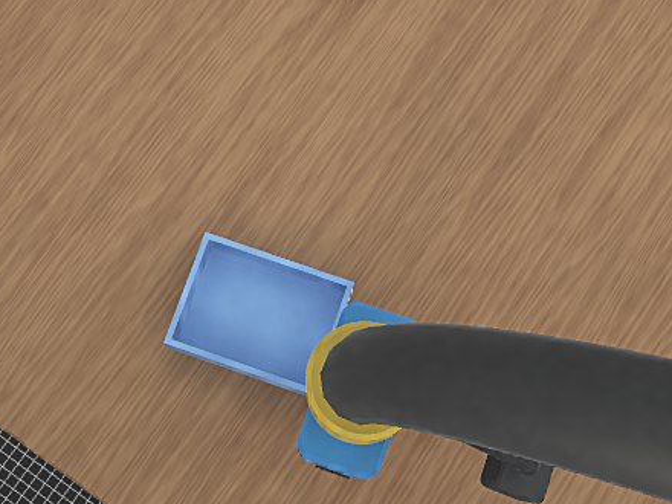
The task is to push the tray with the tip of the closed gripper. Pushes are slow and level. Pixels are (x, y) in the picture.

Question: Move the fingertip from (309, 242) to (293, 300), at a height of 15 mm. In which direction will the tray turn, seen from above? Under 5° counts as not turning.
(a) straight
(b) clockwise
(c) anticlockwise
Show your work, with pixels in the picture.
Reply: In the picture, it goes mostly down.
The center of mass is at (260, 316).
The push's line passes right of the center of mass.
Pushing down, right of the center of mass, turns it clockwise.
Answer: b
